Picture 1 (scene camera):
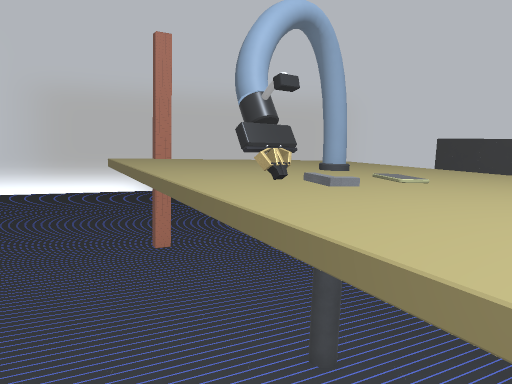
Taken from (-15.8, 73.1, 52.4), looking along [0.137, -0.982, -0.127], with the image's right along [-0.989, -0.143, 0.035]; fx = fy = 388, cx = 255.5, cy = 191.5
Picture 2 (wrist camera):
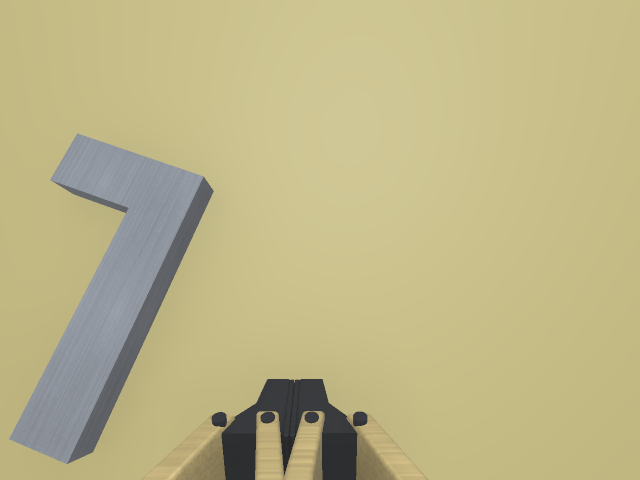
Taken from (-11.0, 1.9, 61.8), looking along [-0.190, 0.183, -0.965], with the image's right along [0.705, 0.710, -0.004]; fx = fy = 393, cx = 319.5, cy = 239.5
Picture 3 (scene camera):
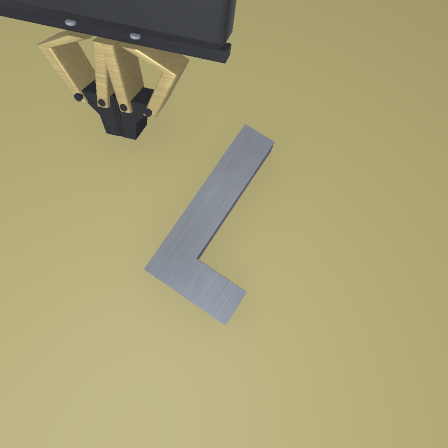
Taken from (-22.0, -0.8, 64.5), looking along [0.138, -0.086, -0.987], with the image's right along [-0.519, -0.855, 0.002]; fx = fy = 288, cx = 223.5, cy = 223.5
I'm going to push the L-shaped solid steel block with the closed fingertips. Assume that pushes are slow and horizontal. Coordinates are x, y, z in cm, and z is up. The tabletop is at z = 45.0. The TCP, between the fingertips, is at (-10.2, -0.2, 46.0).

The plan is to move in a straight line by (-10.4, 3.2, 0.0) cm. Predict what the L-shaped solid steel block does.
It slides, and turns counterclockwise by about 20° (seen from above).

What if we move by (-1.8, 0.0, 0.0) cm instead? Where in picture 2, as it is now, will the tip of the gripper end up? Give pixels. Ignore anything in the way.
(262, 365)

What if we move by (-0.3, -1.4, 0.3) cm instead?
(260, 426)

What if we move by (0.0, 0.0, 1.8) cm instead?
(291, 409)

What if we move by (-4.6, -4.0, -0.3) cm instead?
(139, 389)
